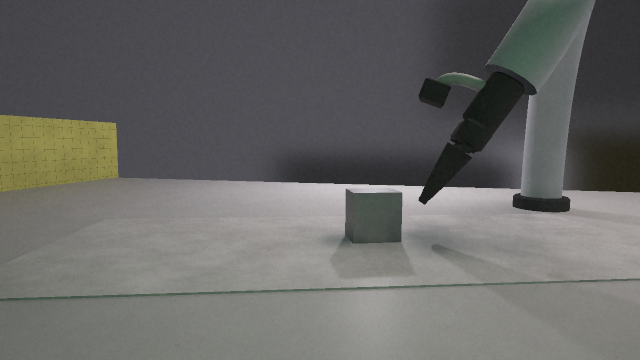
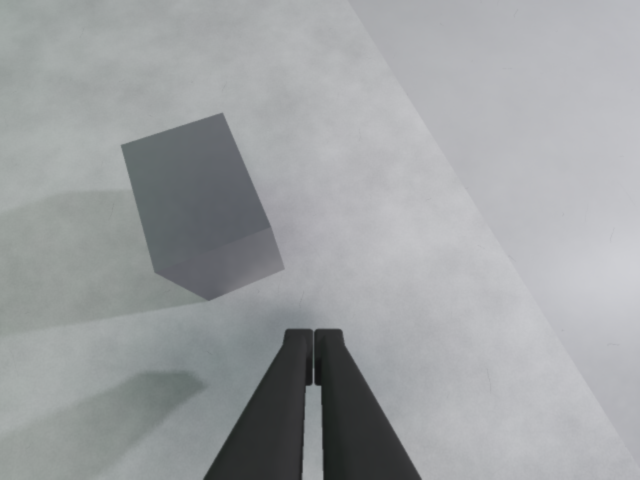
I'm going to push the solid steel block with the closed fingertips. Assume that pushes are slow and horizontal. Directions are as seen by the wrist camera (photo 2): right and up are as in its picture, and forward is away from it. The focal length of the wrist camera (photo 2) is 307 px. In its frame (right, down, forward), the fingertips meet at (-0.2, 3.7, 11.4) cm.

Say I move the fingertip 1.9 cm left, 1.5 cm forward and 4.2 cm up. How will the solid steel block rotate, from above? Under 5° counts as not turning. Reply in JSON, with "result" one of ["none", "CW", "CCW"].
{"result": "CCW"}

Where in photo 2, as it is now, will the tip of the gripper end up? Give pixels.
(268, 228)

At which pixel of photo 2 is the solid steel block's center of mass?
(215, 216)

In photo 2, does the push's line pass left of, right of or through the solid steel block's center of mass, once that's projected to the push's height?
Right of it
